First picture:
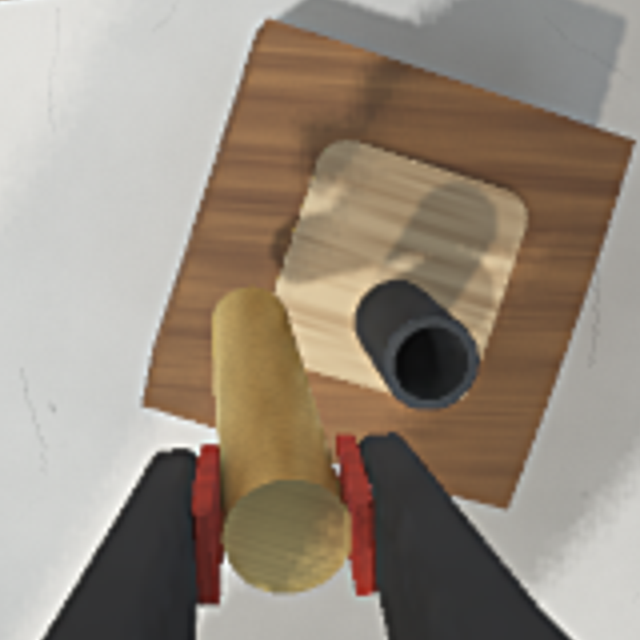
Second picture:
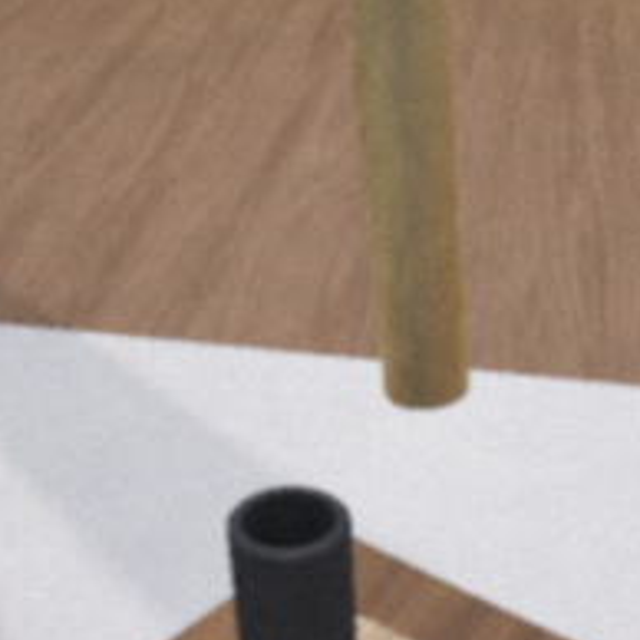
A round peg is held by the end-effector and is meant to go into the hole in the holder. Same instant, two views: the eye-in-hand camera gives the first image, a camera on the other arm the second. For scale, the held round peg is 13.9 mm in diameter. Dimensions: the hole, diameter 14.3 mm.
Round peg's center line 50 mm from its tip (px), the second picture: (403, 88)
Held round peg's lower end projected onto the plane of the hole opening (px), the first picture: (249, 319)
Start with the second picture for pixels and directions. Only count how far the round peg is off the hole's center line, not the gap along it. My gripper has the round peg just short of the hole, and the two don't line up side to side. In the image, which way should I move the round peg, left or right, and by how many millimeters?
Left, 21.7 mm
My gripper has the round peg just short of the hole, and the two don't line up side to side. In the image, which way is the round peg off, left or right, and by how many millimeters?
Right, 21.7 mm
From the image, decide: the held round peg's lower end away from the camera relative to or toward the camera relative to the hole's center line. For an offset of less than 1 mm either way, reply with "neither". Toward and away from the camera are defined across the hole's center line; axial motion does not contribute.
Away
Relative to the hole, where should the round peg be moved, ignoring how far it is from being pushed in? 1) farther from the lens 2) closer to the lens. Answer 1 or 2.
2
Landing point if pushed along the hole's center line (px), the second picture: (427, 415)
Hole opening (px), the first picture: (431, 363)
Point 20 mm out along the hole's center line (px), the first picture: (453, 389)
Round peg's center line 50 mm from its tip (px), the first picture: (267, 420)
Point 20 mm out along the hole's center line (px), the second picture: (280, 401)
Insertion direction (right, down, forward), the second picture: [-0.03, 0.86, 0.51]
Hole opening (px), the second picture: (288, 519)
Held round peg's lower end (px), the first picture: (250, 324)
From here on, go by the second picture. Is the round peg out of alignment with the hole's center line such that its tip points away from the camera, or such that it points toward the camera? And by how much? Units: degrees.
Toward, 1.3°
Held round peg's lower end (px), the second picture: (426, 388)
